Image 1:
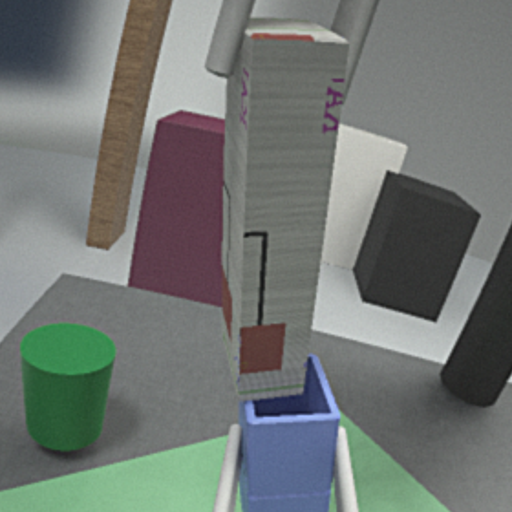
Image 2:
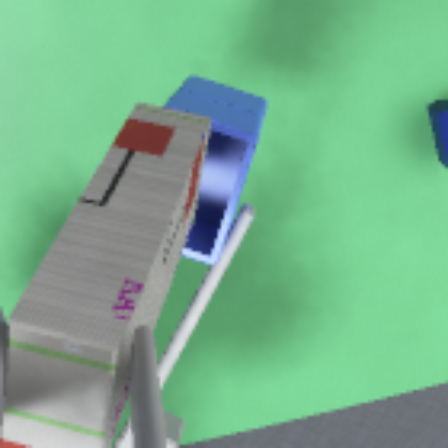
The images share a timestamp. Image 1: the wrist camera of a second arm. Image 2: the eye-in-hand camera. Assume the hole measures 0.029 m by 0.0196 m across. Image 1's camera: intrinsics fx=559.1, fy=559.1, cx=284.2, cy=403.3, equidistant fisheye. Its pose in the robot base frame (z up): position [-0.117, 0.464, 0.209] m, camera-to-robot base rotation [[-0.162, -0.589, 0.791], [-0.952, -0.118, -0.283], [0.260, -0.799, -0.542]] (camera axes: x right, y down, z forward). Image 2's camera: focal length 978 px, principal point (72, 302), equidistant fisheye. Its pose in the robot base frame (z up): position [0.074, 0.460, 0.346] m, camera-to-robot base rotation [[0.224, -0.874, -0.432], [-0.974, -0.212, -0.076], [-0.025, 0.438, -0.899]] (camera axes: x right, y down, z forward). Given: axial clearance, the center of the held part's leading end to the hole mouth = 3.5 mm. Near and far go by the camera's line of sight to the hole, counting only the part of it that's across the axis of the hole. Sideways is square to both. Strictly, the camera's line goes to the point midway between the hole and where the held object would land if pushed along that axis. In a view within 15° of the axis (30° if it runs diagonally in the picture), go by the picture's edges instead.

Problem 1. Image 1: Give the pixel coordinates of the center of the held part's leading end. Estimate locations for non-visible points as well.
(260, 365)
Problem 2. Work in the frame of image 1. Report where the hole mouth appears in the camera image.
(285, 384)
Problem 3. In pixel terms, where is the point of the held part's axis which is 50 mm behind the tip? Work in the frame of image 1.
(271, 199)
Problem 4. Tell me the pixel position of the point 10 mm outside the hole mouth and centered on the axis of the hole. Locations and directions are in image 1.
(287, 352)
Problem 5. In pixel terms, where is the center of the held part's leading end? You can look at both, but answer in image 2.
(166, 161)
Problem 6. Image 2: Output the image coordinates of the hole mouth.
(189, 187)
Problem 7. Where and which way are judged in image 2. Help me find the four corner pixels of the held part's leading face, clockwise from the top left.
(140, 104), (209, 118), (192, 216), (127, 201)
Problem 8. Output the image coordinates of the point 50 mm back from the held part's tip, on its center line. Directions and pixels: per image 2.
(114, 274)
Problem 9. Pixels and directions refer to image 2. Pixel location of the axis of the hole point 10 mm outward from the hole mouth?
(184, 197)
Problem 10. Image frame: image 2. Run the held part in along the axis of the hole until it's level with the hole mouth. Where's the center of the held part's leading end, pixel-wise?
(169, 158)
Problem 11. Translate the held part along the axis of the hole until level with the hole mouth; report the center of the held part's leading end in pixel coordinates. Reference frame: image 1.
(260, 375)
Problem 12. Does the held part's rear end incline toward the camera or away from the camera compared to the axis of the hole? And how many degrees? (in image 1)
toward, 12 degrees
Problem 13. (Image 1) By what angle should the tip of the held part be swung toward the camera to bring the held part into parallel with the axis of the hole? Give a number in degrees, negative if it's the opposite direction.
+12
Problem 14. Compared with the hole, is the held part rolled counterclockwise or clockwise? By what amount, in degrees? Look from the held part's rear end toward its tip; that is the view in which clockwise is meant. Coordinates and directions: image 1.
counterclockwise, 6 degrees
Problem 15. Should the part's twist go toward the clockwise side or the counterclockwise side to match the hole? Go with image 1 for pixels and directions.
clockwise
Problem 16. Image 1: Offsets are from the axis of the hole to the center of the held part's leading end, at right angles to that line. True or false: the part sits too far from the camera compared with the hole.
True
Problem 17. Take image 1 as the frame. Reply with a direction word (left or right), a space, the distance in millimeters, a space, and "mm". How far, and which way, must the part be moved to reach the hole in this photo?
right 7.1 mm
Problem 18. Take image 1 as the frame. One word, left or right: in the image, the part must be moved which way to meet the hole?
right
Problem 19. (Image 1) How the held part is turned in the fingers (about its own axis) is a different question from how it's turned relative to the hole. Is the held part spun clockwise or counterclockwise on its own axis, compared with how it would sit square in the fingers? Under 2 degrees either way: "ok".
clockwise
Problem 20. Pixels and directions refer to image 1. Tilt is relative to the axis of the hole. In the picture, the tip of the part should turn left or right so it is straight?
right
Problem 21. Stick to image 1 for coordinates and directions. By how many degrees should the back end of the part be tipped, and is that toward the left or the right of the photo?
2°, toward the left.
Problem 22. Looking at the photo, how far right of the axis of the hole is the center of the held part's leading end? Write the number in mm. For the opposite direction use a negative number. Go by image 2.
-7.4
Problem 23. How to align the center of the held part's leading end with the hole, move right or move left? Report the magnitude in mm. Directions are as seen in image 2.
right, 7.4 mm
